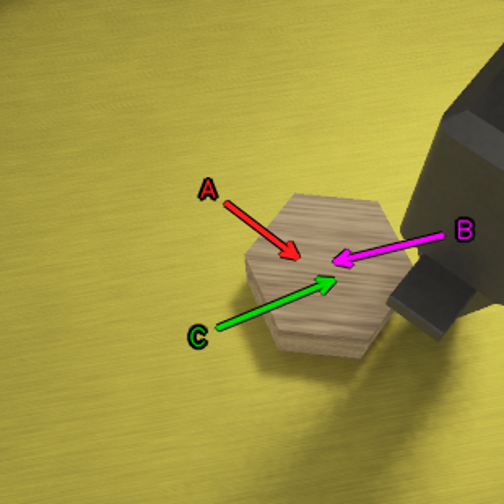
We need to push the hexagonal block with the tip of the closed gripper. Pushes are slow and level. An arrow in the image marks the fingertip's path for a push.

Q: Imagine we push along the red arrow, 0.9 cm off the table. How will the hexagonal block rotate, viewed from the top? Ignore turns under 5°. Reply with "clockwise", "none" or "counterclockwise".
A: none
